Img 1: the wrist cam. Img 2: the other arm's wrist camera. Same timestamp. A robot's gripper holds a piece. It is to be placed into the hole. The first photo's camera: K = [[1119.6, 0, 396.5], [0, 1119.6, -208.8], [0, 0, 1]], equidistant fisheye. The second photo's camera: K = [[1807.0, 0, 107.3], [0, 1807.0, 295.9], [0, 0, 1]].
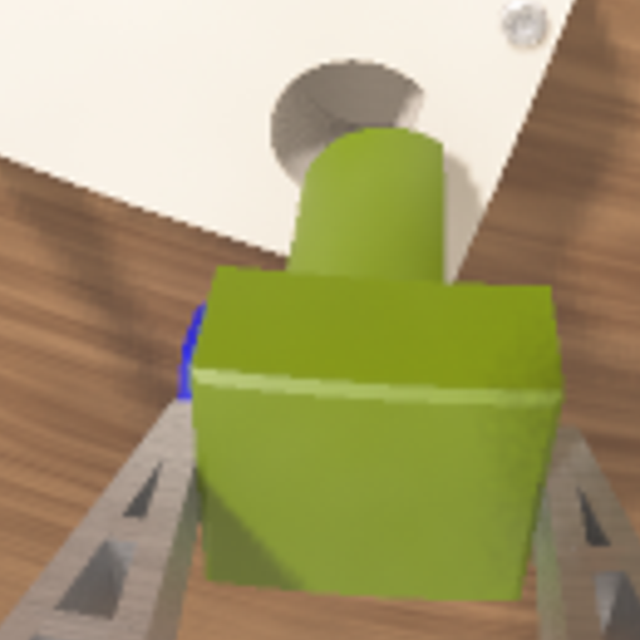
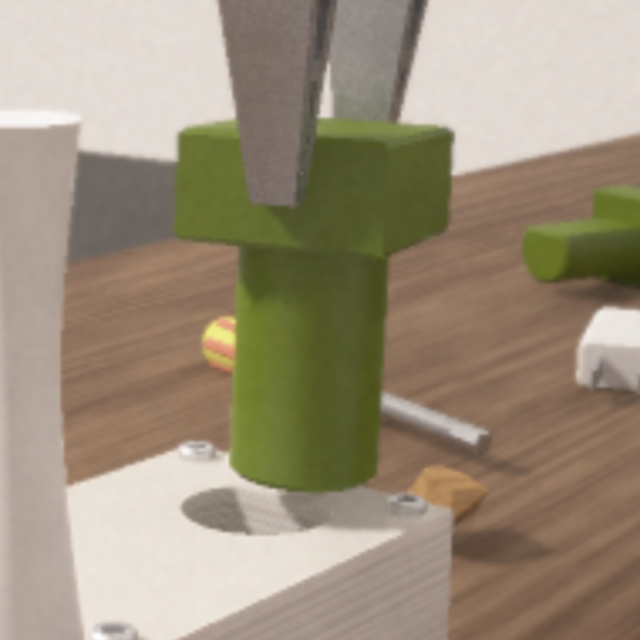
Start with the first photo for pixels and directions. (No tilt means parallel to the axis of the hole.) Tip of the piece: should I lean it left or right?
Right.
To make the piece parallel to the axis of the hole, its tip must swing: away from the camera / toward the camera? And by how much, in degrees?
0 deg
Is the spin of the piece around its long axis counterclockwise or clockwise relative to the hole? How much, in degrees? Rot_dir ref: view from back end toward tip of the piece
counterclockwise, 14 deg
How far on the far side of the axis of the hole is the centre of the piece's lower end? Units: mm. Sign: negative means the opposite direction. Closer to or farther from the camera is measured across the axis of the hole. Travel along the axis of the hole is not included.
5.4
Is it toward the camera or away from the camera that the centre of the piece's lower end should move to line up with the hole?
toward
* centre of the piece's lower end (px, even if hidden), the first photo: [389, 195]
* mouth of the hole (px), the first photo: [356, 137]
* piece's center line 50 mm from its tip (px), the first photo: [371, 458]
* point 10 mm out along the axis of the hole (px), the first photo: [349, 174]
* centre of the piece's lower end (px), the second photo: [302, 473]
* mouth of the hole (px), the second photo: [256, 509]
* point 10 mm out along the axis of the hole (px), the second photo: [257, 450]
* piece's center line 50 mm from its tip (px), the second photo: [317, 170]
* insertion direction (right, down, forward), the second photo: [0.00, 0.98, 0.21]
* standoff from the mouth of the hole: 5.5 mm
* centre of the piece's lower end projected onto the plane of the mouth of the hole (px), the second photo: [301, 505]
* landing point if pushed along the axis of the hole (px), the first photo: [391, 174]
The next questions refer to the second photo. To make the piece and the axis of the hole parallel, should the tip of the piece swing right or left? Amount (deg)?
right, 1 deg
